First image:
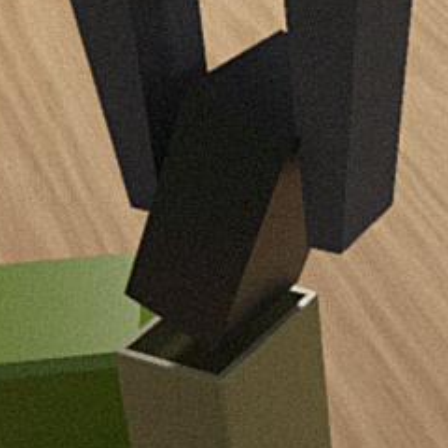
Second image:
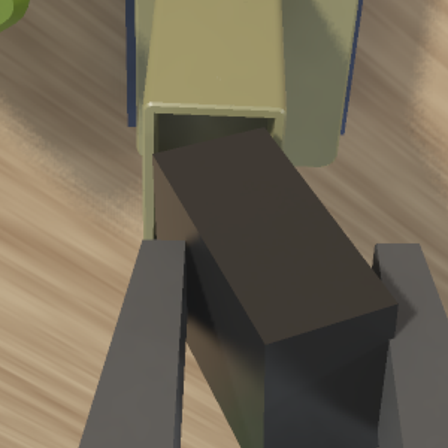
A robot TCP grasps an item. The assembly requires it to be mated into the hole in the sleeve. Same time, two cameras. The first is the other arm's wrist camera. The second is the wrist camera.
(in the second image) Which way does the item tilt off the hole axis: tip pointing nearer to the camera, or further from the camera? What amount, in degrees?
5 degrees further
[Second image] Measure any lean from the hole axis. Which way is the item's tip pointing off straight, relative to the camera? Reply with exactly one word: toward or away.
away
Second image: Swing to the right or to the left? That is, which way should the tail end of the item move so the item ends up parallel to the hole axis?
left
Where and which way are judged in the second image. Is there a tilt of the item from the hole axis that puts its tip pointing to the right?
no
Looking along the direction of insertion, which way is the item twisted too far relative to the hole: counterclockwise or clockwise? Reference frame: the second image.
counterclockwise
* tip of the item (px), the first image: (213,288)
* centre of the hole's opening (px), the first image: (218,320)
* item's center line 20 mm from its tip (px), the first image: (247,192)
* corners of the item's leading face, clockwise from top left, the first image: (123,294), (213,228), (297,282), (214,353)
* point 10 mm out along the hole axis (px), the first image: (211,268)
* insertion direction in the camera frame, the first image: [0.03, 0.81, 0.59]
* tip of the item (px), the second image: (210,210)
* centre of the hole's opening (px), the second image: (211,182)
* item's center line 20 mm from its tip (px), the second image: (263,295)
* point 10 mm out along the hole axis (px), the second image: (209,227)
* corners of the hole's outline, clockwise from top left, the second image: (153,113), (275,118), (263,246), (153,241)
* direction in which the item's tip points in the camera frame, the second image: [-0.39, -0.53, 0.76]
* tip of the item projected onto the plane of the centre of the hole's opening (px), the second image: (211,182)
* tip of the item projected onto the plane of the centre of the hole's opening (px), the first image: (218,320)
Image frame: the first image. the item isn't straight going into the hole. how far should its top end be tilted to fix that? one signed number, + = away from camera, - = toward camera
+11°
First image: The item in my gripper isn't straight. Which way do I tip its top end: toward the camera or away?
Away from the camera.
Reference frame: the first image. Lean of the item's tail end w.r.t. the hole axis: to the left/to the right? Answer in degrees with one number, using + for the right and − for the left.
21
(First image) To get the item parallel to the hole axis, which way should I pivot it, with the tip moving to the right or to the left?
right
